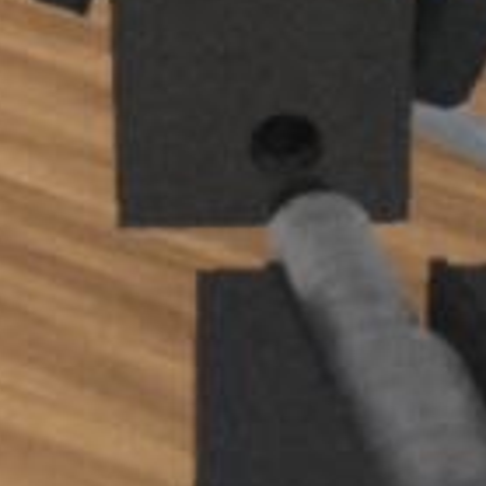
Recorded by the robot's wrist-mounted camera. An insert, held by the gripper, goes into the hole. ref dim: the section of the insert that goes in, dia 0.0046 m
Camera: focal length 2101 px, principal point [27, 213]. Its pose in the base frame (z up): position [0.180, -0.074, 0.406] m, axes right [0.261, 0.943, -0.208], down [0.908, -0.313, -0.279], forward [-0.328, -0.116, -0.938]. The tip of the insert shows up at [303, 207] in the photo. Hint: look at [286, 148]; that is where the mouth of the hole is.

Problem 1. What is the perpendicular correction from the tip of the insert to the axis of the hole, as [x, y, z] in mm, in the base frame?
[1.6, -0.7, -1.4]
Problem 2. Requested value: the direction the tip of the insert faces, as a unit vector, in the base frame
[-0.70, -0.04, -0.71]
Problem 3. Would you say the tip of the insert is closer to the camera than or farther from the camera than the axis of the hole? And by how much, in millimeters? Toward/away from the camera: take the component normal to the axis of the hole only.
2.2 mm closer
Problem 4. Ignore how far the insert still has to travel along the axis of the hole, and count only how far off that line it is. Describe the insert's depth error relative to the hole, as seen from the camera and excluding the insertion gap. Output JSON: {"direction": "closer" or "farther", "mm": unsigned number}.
{"direction": "closer", "mm": 2.2}
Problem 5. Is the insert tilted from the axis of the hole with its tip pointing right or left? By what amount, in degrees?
6 deg left
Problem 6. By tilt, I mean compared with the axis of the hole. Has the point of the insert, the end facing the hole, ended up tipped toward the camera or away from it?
Toward the camera
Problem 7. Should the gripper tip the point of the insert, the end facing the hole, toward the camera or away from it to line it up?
Away from it
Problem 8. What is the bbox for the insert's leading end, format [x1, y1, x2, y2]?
[267, 174, 338, 239]
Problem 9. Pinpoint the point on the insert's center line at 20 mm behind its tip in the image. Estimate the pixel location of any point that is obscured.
[372, 360]
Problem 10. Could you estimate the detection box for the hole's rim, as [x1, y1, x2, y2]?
[249, 113, 322, 181]
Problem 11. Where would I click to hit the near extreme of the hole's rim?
[280, 114]
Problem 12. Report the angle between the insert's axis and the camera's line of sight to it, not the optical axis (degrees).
27
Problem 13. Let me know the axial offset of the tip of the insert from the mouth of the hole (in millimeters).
16.6
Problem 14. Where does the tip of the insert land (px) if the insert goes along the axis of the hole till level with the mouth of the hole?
[286, 118]
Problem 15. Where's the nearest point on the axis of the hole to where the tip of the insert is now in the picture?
[302, 239]
